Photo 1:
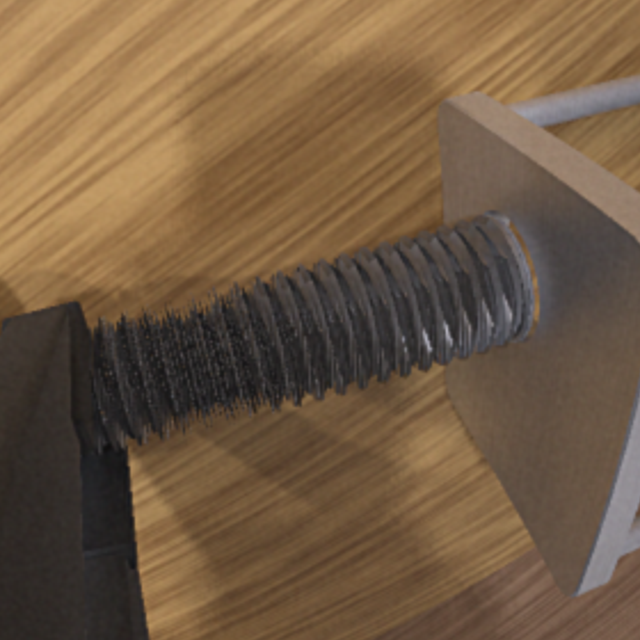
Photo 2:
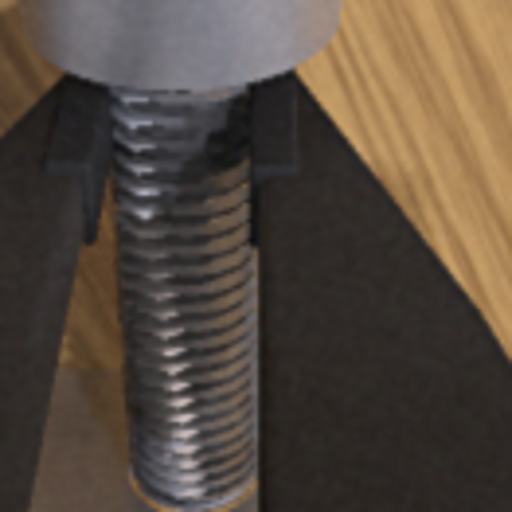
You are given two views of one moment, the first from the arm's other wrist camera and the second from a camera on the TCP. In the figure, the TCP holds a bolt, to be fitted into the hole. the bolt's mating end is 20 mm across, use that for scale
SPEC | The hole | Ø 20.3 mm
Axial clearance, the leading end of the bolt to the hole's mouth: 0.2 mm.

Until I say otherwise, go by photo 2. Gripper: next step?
It's lined up and straight, so guide it straight in.
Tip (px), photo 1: (504, 277)
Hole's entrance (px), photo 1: (505, 276)
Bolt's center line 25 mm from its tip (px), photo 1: (352, 321)
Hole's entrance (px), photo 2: (194, 468)
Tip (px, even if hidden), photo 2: (194, 468)
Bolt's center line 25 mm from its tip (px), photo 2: (190, 351)
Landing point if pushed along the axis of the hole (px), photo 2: (194, 468)
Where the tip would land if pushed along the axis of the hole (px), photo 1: (505, 277)
